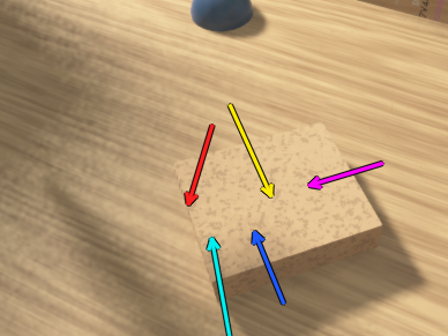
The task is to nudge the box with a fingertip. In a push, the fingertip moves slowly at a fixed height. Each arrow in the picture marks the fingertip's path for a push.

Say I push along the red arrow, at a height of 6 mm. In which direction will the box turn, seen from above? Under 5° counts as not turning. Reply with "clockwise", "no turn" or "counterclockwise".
counterclockwise
